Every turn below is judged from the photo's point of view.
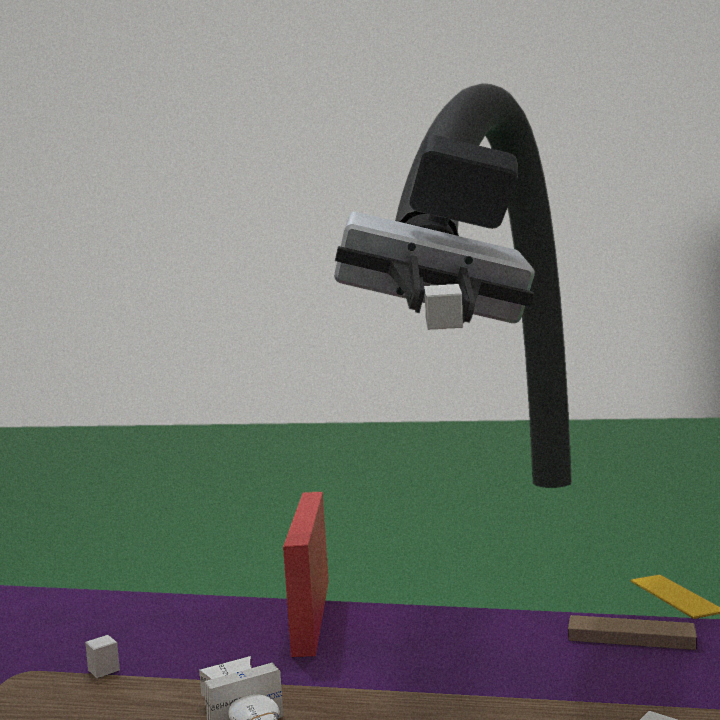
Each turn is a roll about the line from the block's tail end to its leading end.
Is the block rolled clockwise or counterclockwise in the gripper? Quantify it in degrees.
Counterclockwise, 17°
